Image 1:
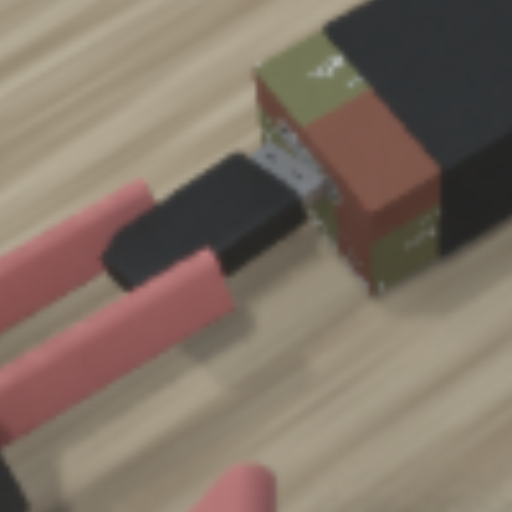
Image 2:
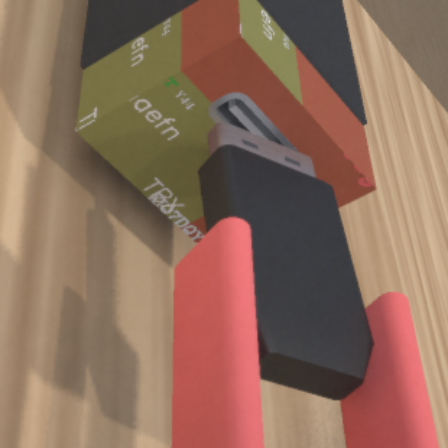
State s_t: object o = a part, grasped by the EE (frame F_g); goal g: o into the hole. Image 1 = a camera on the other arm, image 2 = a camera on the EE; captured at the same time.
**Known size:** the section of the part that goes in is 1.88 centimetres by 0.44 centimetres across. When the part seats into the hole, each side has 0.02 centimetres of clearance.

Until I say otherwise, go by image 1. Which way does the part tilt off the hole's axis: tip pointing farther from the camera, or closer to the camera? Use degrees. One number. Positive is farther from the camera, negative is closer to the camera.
5

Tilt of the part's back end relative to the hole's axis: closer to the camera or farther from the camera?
closer

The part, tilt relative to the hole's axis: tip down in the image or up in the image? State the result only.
up

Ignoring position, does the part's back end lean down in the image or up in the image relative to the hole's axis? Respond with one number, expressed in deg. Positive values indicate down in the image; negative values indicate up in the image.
4

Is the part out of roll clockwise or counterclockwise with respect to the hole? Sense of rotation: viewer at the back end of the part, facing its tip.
counterclockwise

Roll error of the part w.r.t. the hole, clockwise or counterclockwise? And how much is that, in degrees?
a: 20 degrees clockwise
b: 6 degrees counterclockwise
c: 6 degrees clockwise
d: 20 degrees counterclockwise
d
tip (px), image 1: (299, 166)
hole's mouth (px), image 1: (308, 161)
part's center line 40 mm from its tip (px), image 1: (131, 281)
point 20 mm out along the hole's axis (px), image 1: (221, 212)
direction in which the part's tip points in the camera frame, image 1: [0.77, -0.55, 0.32]
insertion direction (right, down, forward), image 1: [0.83, -0.50, 0.25]
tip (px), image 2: (260, 147)
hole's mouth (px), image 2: (259, 139)
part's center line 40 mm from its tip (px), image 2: (304, 368)
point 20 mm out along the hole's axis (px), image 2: (266, 232)
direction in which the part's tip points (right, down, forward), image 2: [-0.11, -0.65, 0.75]
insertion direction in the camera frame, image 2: [-0.01, -0.61, 0.79]
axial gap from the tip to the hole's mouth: 2 mm
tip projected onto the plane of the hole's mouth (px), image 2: (259, 138)
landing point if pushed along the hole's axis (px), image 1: (308, 161)
